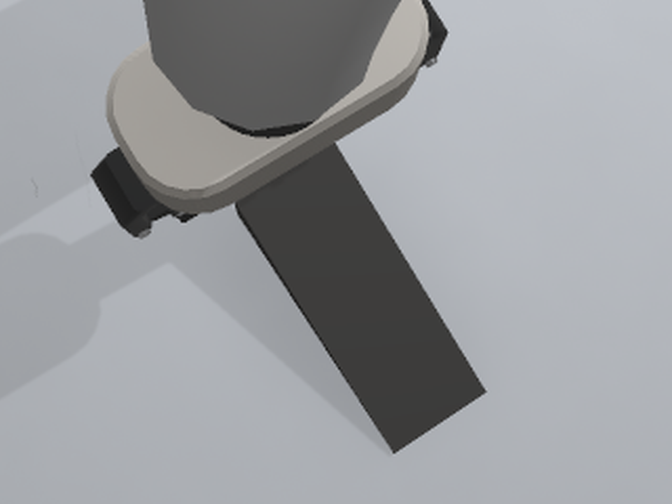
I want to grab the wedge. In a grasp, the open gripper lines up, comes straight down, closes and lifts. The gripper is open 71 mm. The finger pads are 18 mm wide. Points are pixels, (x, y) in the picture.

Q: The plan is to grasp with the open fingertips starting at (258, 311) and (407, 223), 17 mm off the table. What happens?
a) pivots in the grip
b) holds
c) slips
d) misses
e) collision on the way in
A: b
